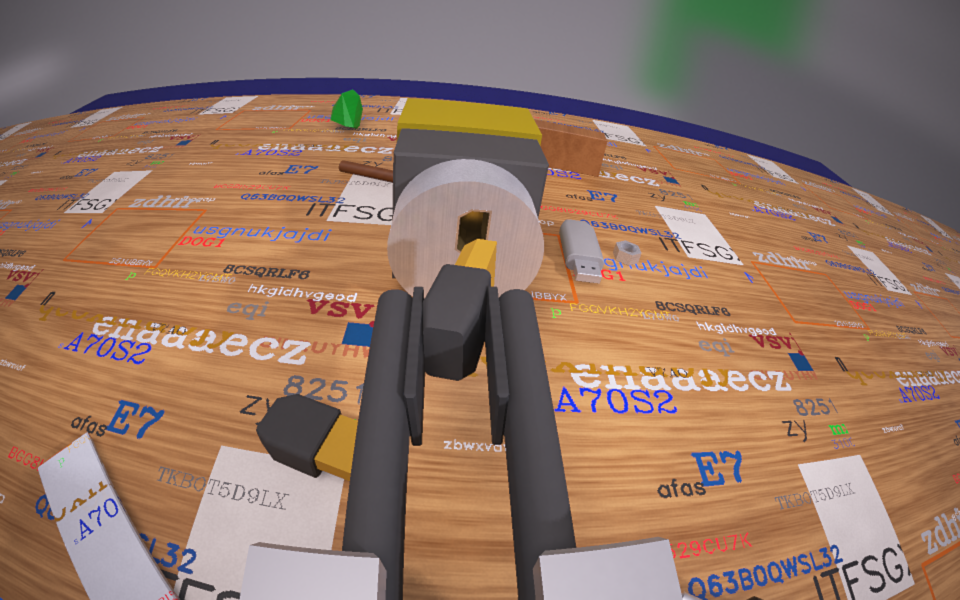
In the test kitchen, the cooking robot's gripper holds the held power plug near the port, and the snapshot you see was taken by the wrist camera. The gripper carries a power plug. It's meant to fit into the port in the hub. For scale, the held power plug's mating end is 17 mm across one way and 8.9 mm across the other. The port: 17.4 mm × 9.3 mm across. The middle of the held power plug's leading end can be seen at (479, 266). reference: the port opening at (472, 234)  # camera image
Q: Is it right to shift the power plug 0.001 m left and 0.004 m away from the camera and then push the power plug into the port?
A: Not yet. Tilt the power plug's tail end 13.8° right and 6.1° away from the camera, pivoting on its tip. Turn it 4.7° clockwise, as seen from its tail end. Then make that move, and push it straight in.
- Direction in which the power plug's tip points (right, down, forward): [0.20, -0.55, 0.81]
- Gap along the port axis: 0.025 m
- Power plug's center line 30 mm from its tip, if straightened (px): (485, 341)
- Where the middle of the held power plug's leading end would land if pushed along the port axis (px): (476, 222)
